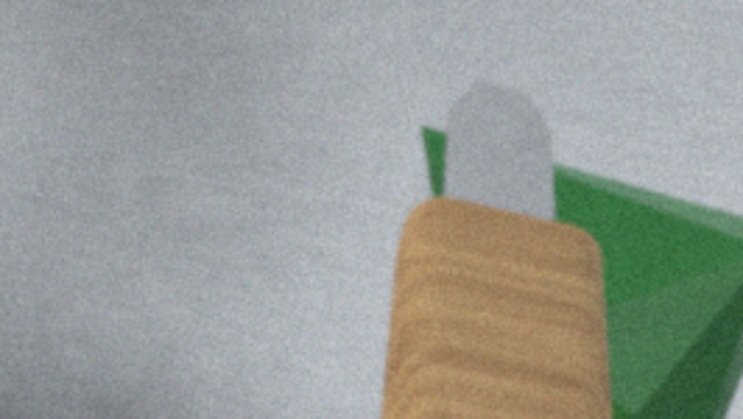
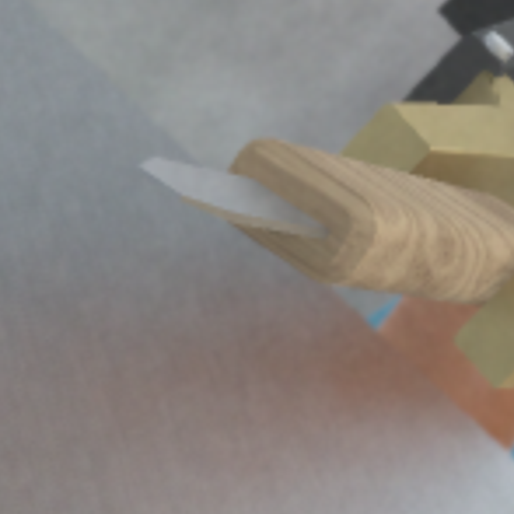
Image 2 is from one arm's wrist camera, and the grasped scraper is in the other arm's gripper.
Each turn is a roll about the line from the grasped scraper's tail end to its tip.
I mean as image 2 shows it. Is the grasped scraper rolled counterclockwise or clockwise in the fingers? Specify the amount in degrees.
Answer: Counterclockwise, 14.6°
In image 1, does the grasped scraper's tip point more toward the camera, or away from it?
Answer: Away
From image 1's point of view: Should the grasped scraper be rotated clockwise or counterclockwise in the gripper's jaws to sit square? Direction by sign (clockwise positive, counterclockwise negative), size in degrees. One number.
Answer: -14.6
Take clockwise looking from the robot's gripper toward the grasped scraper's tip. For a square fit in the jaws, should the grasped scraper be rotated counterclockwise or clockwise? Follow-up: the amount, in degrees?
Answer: Counterclockwise, 14.6°
